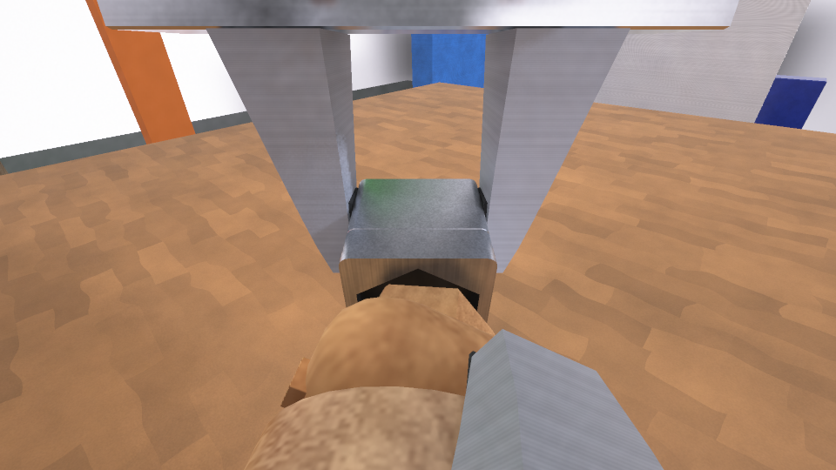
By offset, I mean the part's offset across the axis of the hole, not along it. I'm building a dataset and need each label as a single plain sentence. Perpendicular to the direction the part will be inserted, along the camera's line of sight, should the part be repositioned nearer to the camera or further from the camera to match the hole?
It should be repositioned further from the camera.

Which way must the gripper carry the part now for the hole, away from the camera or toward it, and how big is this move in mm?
Away from the camera, 1.6 mm.

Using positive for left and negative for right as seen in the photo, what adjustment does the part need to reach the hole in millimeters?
+2.0 mm

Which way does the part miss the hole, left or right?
right

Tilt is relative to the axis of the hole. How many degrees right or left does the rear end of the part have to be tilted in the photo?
10.2° right.

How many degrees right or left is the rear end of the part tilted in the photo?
10.2° left.

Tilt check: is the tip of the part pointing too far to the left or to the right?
right
